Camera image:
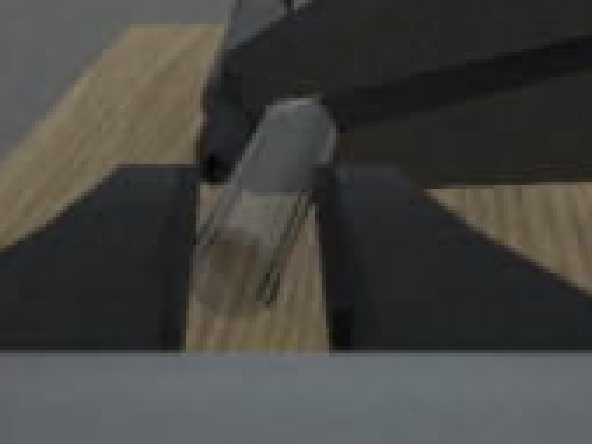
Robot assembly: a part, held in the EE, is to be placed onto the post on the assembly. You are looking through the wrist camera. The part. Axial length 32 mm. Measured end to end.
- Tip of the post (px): (213, 168)
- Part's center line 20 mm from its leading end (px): (261, 212)
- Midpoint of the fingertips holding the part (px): (256, 181)
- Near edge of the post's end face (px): (217, 150)
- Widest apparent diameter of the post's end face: 39 px
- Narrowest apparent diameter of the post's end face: 37 px
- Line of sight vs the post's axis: 26°
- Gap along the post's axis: 3.4 mm
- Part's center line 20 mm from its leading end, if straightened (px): (285, 214)
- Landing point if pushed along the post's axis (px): (301, 120)
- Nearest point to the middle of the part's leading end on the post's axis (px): (209, 180)
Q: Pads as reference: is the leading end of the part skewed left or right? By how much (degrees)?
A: 13° right
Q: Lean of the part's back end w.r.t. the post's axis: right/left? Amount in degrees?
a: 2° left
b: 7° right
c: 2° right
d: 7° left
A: d
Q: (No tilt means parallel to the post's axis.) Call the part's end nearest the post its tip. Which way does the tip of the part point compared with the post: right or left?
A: Right
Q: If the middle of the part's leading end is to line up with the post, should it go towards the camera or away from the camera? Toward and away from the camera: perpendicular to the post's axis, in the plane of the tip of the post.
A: Away
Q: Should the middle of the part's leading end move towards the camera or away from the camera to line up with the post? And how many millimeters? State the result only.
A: 8.4 mm away
